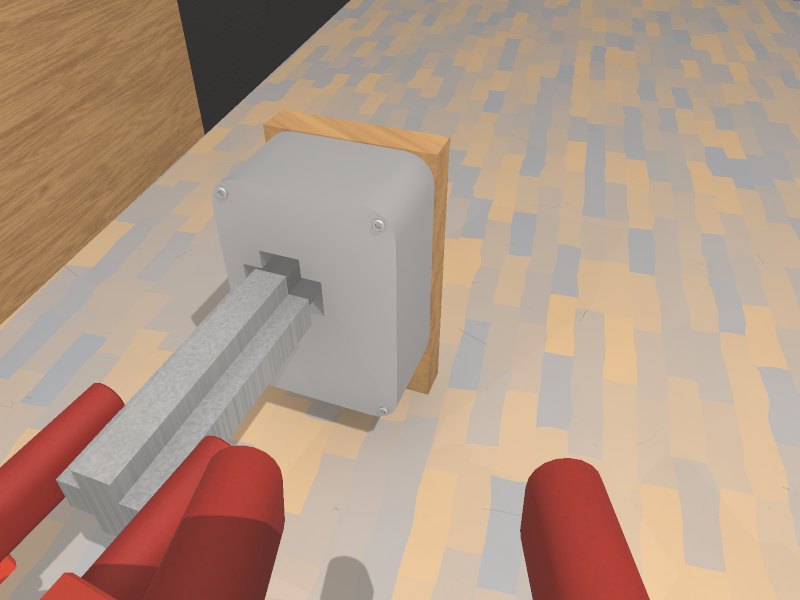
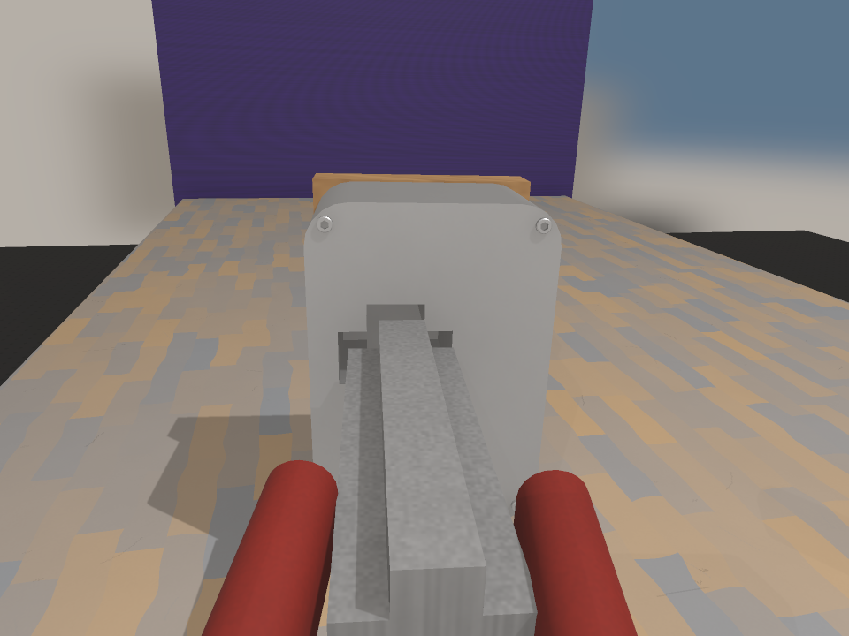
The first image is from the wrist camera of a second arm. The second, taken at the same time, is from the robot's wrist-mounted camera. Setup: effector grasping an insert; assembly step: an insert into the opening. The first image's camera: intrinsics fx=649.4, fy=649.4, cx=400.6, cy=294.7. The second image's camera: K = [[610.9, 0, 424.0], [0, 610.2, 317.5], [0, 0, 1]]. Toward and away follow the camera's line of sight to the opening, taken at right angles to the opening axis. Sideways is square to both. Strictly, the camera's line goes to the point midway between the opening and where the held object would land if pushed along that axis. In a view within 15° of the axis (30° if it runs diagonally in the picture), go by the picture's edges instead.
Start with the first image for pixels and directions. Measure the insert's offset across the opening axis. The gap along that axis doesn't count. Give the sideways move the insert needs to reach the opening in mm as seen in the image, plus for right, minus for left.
-0.6 mm
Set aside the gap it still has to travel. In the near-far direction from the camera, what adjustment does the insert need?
Move it farther from the camera.
